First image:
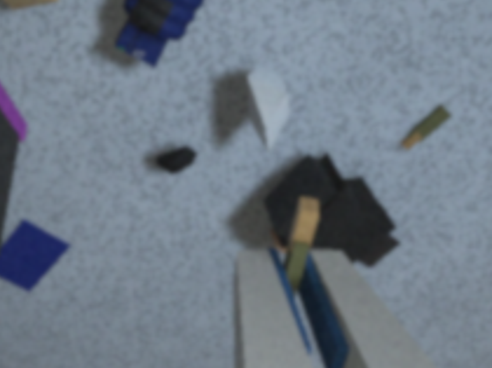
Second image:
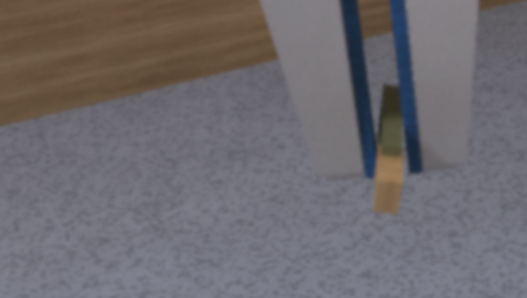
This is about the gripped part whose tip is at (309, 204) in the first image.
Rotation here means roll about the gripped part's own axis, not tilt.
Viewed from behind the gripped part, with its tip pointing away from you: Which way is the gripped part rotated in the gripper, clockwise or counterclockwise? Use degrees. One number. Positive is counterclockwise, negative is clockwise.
12
